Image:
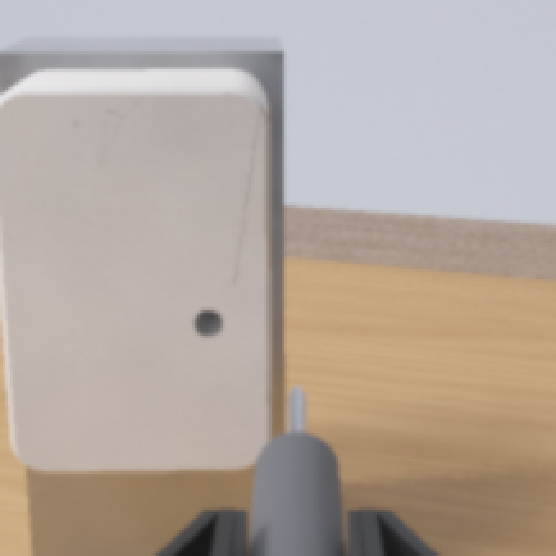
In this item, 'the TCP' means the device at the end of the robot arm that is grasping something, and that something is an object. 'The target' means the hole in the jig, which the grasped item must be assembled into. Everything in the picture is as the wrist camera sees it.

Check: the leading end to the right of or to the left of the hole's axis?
right

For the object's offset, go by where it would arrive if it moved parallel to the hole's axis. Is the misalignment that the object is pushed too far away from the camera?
Yes

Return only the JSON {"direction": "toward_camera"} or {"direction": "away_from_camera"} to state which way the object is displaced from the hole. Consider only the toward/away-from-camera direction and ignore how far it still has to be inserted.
{"direction": "away_from_camera"}

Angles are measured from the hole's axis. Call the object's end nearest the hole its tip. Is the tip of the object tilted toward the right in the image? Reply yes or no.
yes
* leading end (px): x=297, y=386
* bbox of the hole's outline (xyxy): [193, 309, 223, 337]
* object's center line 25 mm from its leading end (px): x=297, y=448
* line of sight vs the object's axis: 20 degrees
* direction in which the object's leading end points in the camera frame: [0.00, -0.30, 0.96]
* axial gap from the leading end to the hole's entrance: 0.2 mm
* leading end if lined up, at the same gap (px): x=208, y=323
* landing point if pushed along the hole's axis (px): x=297, y=386
